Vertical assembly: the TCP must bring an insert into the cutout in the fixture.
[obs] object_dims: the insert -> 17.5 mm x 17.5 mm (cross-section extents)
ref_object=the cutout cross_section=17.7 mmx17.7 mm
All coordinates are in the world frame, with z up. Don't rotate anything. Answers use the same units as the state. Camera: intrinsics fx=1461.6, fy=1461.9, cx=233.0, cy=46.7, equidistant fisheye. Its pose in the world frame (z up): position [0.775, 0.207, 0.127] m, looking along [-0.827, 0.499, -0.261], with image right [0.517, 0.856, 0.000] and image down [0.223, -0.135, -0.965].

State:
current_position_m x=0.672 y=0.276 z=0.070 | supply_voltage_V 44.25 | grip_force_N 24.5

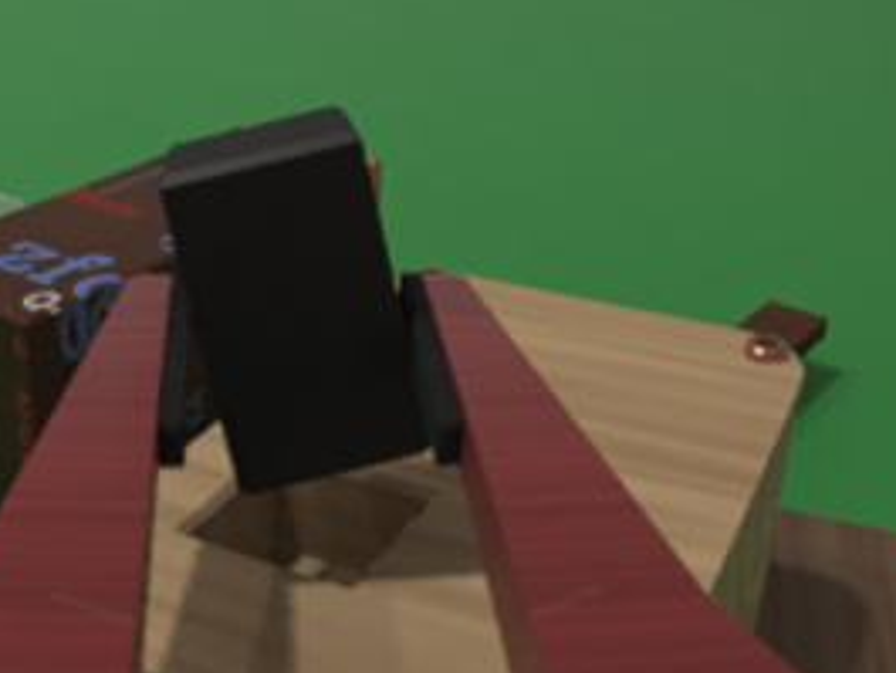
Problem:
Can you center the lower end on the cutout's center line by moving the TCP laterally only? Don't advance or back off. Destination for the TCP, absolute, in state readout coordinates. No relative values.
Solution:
x=0.669 y=0.276 z=0.070
